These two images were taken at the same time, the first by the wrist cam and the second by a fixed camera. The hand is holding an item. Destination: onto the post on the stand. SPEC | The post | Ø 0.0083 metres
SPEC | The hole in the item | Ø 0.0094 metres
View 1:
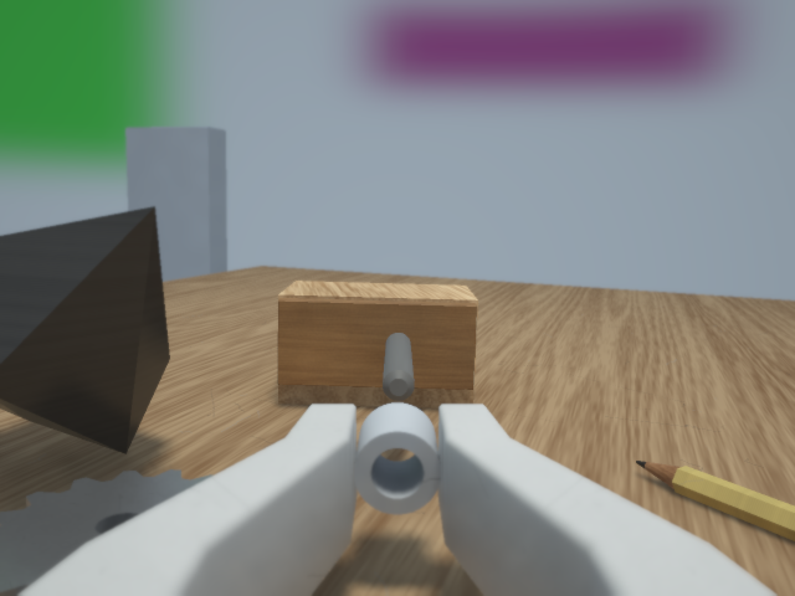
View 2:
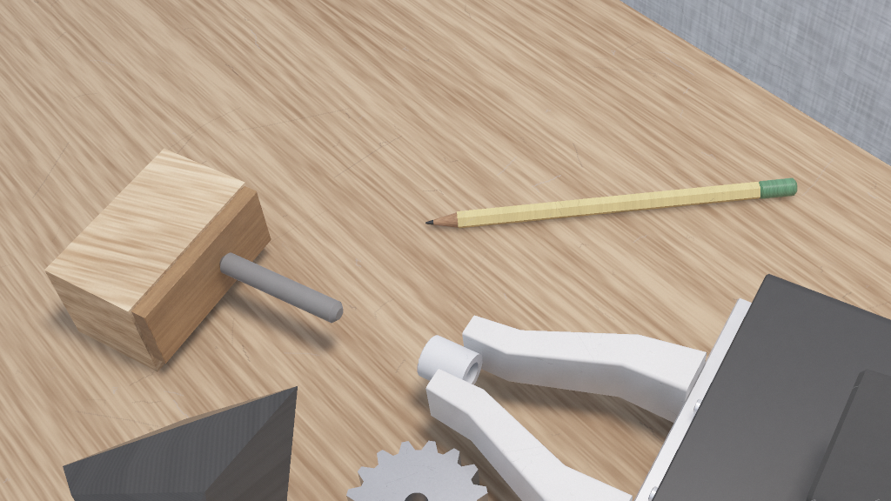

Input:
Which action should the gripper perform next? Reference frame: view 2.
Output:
It's lined up and straight, so push it straight on.
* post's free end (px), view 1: [398, 387]
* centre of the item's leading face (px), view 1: [397, 439]
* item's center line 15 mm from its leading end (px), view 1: [397, 468]
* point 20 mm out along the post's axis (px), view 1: [398, 411]
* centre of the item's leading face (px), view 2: [428, 355]
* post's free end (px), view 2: [339, 314]
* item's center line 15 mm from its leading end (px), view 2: [466, 372]
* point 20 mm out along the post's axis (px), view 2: [386, 335]
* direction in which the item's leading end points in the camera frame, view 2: [-0.86, -0.35, 0.37]
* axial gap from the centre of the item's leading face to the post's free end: 37.3 mm
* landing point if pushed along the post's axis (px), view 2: [339, 314]
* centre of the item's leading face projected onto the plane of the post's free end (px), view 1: [397, 387]
